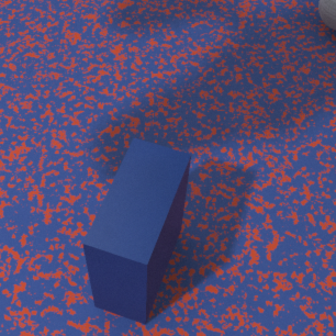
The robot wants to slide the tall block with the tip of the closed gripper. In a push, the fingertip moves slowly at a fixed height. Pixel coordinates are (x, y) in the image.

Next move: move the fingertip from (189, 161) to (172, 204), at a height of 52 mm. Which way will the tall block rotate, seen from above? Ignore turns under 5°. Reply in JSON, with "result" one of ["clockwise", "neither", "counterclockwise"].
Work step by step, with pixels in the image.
In the image, it goes mostly down.
The center of mass is at (139, 235). Projected to the push's height, it's at (139, 225).
The push's line passes right of the center of mass.
Pushing down, right of the center of mass, turns it clockwise.
Answer: {"result": "clockwise"}
